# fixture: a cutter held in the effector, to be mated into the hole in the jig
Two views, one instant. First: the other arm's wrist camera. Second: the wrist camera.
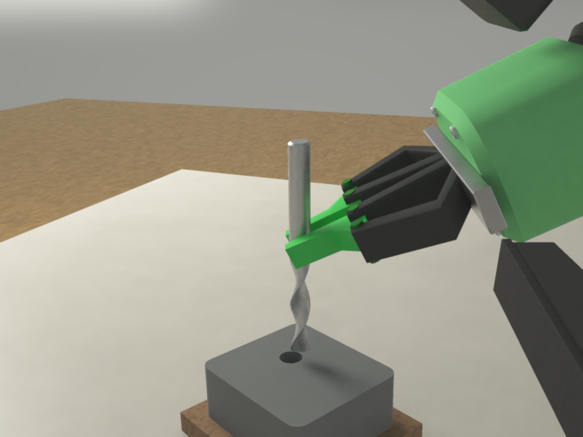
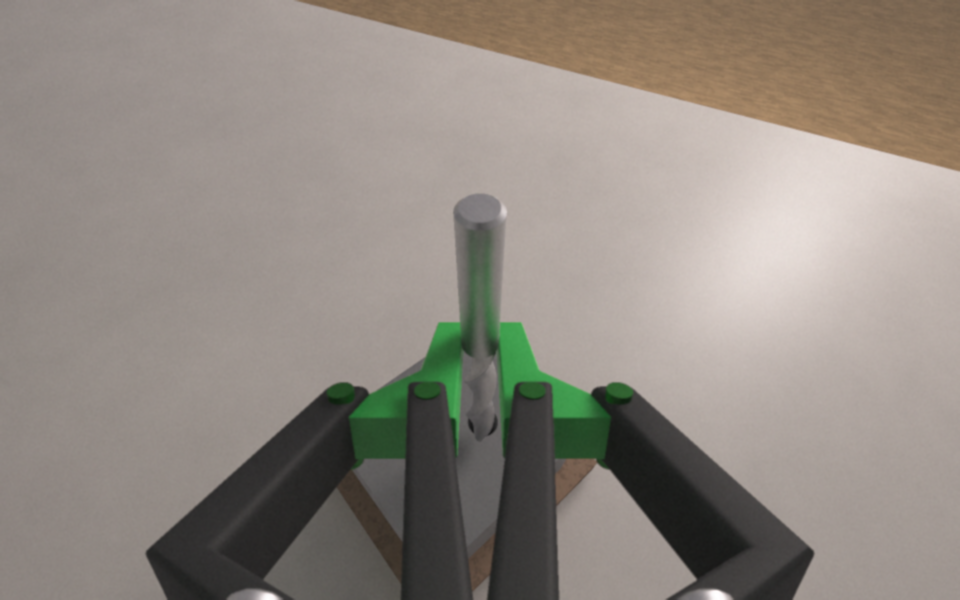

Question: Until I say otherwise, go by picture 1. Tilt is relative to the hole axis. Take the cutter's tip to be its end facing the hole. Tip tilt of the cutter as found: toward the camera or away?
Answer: As found, the tip is tilted 3° away from the camera.
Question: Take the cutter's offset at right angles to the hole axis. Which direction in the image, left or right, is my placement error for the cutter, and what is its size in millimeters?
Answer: Right, 4 mm
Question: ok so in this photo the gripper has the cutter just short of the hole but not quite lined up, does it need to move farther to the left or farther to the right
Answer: farther to the left
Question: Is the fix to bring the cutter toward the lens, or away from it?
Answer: Away from the lens, 1 mm.
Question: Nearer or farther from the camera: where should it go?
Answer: farther
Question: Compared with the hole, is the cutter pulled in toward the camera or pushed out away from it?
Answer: Pulled in
